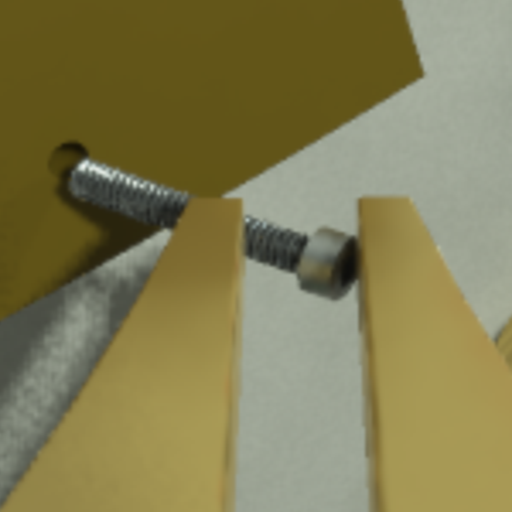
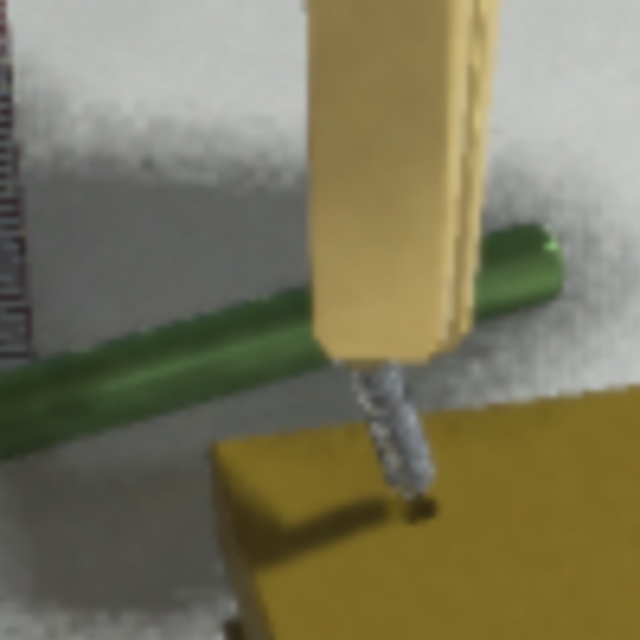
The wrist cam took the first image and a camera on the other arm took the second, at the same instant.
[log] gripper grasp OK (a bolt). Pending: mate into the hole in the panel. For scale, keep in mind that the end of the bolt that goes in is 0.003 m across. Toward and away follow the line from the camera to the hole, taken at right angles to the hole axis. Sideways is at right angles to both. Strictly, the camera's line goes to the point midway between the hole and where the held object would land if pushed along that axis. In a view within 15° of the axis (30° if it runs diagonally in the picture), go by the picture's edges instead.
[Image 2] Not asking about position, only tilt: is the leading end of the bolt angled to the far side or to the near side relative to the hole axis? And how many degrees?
Far side, 33°

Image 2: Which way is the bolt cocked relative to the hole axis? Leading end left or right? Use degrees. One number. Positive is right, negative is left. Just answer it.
+6
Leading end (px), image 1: (80, 177)
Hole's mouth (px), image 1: (68, 160)
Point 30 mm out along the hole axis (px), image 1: (259, 395)
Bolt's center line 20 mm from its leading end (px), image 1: (328, 263)
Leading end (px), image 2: (409, 474)
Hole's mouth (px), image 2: (412, 508)
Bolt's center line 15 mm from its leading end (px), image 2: (374, 363)
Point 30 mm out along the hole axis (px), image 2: (387, 61)
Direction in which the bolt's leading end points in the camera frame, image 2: [0.20, 0.54, 0.82]
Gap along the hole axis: 2.4 mm
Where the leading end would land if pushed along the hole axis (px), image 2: (411, 508)
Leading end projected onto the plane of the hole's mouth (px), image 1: (68, 161)

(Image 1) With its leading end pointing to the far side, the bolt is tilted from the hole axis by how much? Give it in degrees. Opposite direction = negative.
-19

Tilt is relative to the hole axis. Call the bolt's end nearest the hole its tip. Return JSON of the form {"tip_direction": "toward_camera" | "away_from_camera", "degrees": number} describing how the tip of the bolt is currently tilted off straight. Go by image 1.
{"tip_direction": "toward_camera", "degrees": 19}
